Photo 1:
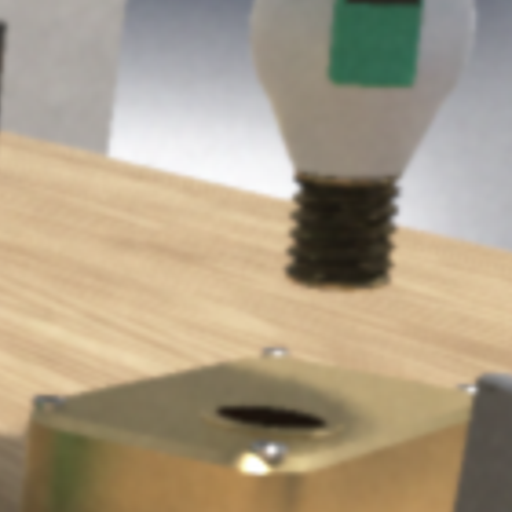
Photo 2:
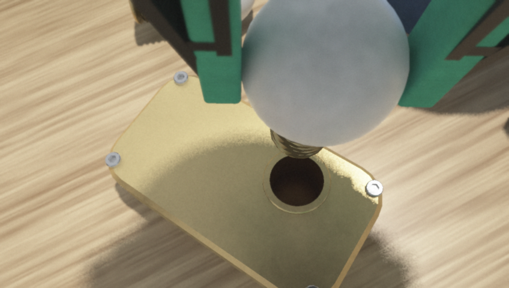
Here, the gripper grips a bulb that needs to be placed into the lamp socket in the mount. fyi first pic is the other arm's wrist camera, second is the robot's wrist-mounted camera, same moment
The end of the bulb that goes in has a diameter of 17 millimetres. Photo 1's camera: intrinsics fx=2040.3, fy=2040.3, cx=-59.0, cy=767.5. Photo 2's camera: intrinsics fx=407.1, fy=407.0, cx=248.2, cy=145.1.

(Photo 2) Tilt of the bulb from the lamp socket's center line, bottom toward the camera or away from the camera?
away
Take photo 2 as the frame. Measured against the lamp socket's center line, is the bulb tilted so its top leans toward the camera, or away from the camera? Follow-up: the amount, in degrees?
3° toward
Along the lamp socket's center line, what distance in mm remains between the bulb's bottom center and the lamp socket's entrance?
22 mm
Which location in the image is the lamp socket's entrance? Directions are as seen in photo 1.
[271, 417]
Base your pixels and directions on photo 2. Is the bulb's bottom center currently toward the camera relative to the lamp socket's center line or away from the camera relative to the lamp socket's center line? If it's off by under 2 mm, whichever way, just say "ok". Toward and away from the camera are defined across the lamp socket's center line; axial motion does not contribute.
away
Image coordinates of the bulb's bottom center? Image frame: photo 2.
[299, 131]
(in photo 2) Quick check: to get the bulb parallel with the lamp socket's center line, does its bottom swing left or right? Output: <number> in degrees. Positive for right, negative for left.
5
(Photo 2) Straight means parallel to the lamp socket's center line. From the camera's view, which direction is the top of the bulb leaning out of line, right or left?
Right
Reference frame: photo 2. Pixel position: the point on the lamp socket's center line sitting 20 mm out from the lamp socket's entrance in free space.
[299, 157]
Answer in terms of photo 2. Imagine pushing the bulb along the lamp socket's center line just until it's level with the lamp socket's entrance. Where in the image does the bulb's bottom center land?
[296, 159]
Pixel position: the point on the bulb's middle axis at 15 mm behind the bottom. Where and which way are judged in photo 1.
[346, 181]
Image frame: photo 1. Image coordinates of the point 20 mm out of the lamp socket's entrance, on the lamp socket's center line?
[289, 289]
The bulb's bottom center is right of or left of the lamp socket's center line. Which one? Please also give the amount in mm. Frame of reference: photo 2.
1 mm left
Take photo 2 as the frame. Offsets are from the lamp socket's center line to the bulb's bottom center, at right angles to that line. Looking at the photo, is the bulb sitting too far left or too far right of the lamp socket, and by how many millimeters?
Too far left, 1 mm
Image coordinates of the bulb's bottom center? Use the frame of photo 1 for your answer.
[337, 280]
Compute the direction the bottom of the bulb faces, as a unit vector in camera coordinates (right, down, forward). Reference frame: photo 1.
[-0.01, 0.90, 0.43]
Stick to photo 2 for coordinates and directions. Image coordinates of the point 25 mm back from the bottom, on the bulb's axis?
[312, 91]
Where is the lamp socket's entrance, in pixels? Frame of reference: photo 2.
[296, 179]
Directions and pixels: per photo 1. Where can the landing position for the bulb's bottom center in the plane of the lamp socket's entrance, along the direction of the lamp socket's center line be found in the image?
[316, 421]
